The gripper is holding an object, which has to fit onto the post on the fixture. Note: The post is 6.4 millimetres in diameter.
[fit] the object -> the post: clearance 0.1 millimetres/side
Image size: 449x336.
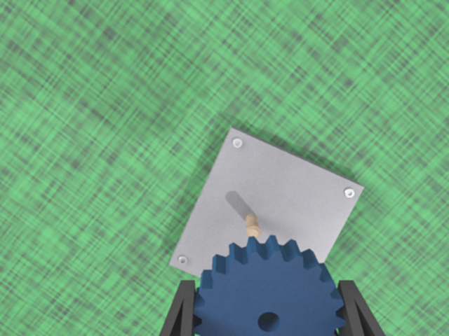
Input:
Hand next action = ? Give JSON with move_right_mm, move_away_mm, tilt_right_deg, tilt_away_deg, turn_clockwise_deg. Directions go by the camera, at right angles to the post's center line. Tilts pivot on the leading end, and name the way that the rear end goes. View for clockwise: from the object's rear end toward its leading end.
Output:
{"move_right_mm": 0.0, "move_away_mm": 0.0, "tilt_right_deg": 0, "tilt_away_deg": 0, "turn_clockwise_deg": 0}
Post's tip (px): (254, 233)
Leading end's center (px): (265, 300)
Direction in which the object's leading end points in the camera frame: [0.00, -0.22, 0.98]
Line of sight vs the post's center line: 21°
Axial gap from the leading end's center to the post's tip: 58.8 mm
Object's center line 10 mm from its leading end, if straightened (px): (267, 317)
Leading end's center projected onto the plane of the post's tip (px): (254, 233)
